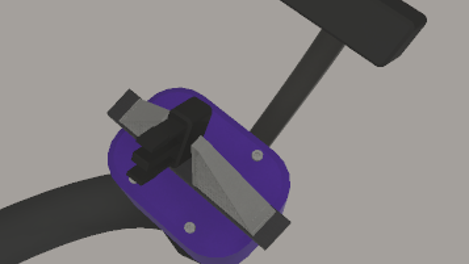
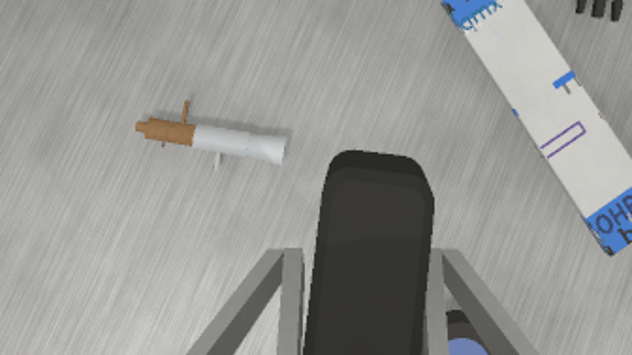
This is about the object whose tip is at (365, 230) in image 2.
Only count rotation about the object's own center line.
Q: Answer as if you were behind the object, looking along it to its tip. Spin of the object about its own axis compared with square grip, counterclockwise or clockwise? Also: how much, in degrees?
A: Clockwise, 7 deg
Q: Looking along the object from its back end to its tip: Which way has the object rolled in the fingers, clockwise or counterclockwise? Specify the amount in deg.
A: Clockwise, 7 deg
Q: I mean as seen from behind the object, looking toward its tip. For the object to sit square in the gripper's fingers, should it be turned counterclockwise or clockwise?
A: Counterclockwise
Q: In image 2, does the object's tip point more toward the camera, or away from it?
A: Away
